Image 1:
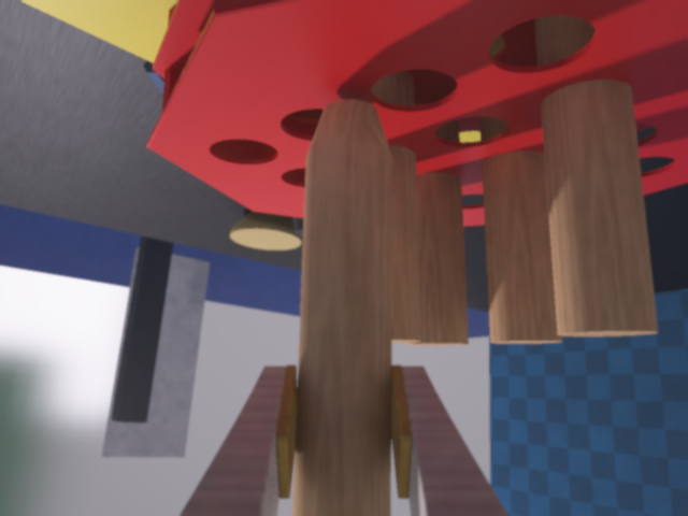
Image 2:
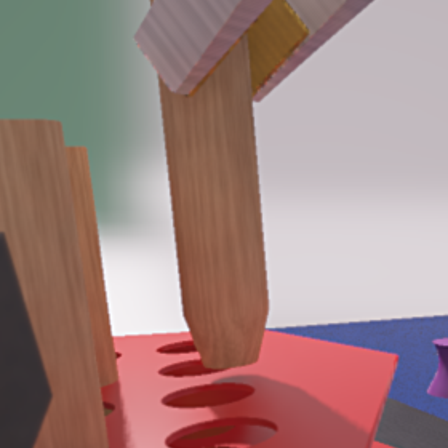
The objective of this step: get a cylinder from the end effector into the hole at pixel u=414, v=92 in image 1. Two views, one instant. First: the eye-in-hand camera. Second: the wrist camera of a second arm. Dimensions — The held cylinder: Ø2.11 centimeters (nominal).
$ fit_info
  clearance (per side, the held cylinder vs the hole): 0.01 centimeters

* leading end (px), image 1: (350, 112)
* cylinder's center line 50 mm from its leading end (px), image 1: (346, 313)
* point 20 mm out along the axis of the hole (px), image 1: (416, 170)
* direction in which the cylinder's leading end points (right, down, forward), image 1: [0.02, -0.98, 0.20]
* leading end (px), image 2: (231, 362)
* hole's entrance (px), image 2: (208, 394)
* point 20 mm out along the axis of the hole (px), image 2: (197, 307)
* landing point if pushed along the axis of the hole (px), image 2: (232, 377)
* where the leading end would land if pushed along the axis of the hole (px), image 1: (350, 98)
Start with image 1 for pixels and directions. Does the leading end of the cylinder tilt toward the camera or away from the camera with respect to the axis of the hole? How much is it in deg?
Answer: away, 1°
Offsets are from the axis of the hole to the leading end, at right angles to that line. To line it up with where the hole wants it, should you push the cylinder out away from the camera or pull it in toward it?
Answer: Pull in
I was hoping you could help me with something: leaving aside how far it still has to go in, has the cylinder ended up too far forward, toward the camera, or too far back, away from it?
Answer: back
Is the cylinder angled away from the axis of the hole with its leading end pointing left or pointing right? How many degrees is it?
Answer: right, 1°
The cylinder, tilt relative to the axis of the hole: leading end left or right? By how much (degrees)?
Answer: right, 1°
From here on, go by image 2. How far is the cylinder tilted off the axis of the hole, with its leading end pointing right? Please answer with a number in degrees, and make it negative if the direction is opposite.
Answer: -1
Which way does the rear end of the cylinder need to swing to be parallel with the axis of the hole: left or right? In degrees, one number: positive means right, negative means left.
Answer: -1
